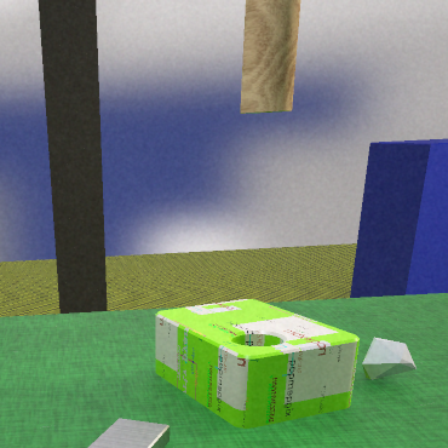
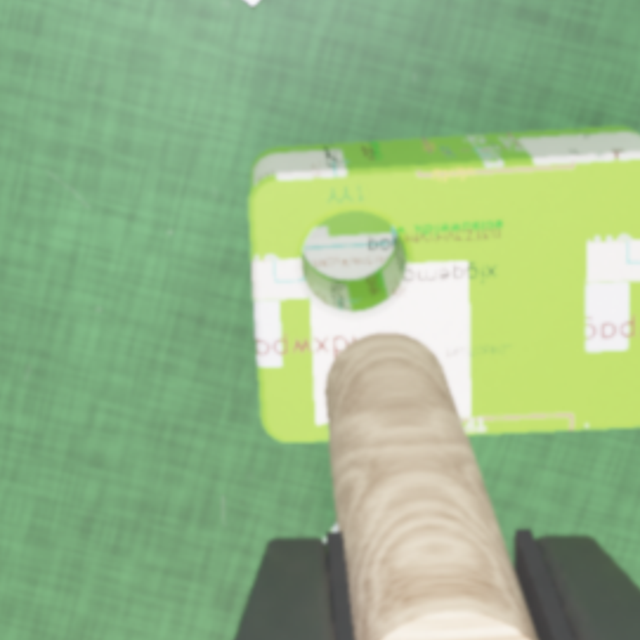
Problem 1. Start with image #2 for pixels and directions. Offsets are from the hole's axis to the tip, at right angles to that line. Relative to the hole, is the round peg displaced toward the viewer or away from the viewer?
Toward the viewer
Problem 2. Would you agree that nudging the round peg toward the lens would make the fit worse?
Yes
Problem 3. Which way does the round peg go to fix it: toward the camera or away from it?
Away from the camera, 2.7 mm.
